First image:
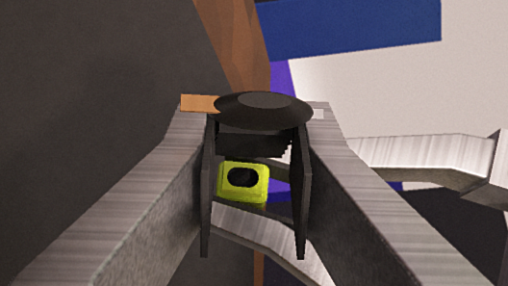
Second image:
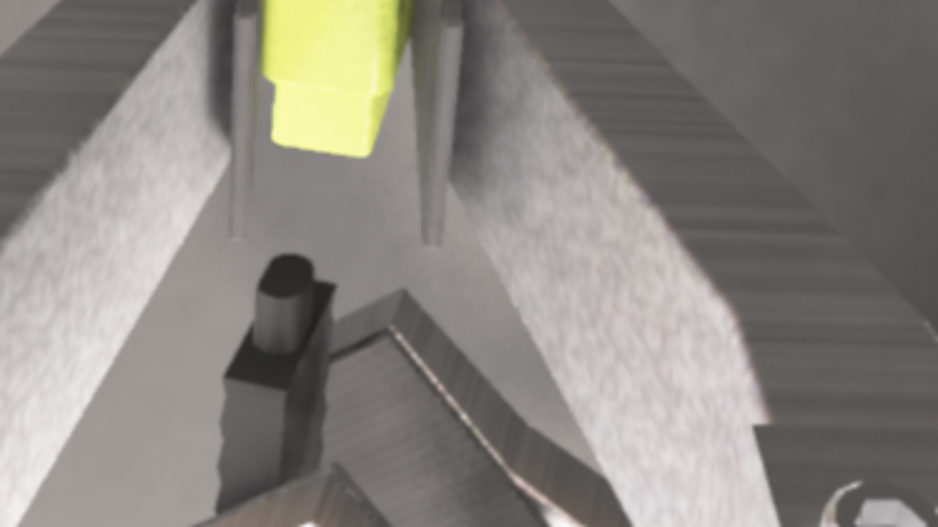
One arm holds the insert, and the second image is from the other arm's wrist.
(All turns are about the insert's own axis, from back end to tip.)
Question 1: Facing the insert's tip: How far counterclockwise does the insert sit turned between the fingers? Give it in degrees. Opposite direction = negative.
0
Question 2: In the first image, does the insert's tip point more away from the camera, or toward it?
away
